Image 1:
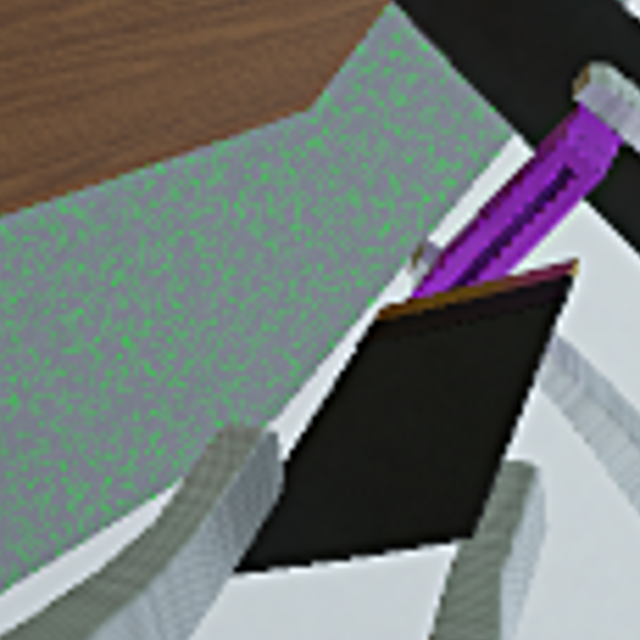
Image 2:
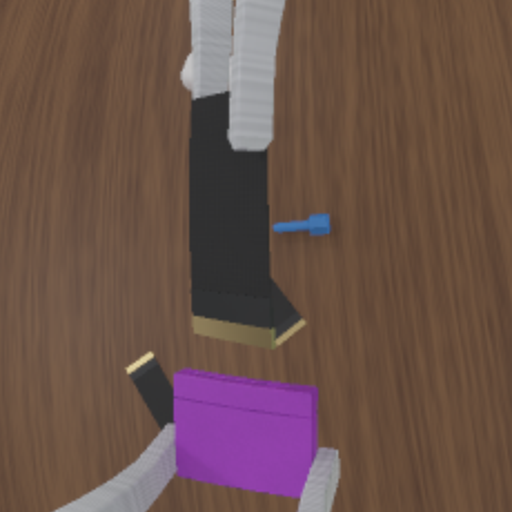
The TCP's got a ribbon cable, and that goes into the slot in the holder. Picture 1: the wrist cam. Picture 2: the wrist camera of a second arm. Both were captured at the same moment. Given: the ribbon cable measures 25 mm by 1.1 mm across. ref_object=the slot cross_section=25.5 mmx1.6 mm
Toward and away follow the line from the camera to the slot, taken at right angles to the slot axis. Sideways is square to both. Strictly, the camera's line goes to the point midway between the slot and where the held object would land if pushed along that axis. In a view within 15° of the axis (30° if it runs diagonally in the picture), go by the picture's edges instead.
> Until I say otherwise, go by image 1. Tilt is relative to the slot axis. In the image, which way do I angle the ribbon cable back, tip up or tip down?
Tip down
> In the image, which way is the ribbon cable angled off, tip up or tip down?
Tip up
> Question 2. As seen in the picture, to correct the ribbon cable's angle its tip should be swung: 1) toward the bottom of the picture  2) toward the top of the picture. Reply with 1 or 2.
1
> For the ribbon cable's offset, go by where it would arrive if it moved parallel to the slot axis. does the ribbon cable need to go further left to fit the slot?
no
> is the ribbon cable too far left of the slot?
yes
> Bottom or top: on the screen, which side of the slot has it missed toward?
bottom
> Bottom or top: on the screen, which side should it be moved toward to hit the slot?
top
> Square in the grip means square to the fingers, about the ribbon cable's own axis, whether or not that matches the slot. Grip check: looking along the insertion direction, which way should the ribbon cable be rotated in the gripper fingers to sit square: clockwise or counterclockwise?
Clockwise
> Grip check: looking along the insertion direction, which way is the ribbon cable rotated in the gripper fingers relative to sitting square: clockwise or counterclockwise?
Counterclockwise
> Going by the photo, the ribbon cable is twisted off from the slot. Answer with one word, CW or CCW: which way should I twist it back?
CCW
